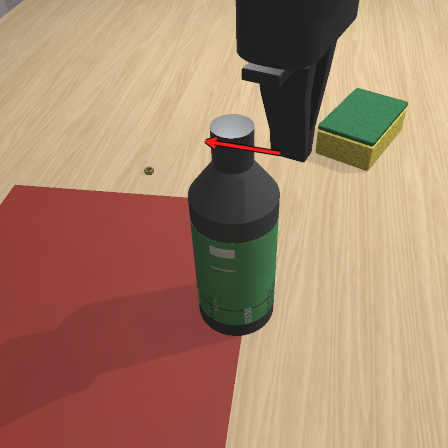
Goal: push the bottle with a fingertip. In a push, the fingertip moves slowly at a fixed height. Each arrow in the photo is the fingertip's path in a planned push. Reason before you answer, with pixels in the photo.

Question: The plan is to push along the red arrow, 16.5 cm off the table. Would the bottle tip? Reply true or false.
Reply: Center of mass: (234, 245)
Path: (278, 153) to (207, 141)
The push is 16.5 cm up, and the edge of the base is 3.2 cm past the center of mass.
Tipping takes table friction over about 0.2, and most tables have more.
Answer: true
